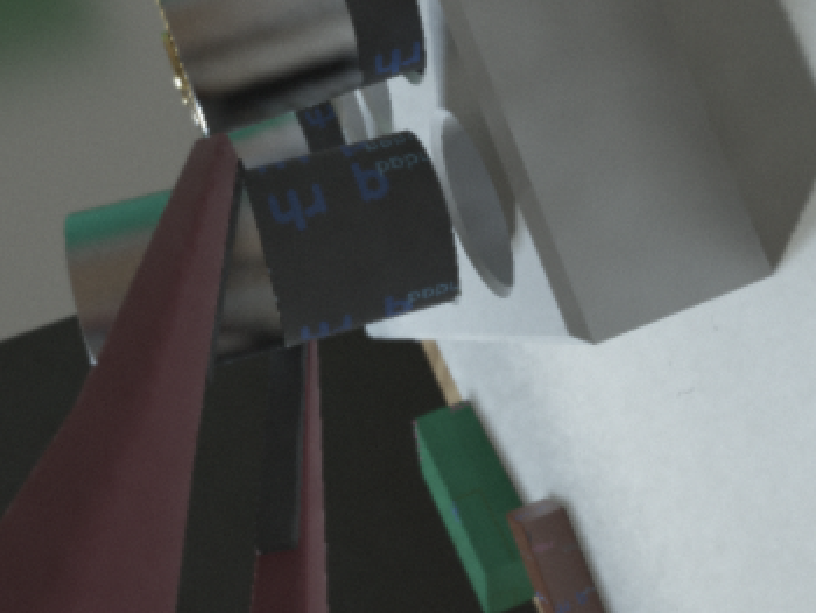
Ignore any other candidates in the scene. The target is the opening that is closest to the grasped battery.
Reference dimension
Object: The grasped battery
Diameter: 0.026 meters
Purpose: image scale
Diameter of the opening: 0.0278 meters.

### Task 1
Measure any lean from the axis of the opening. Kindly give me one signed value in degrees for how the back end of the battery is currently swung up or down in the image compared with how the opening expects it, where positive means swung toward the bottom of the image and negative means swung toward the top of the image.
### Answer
-5°
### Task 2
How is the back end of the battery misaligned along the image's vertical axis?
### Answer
Tilted up
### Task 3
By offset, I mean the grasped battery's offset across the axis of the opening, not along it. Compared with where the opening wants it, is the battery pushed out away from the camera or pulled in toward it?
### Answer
Pulled in
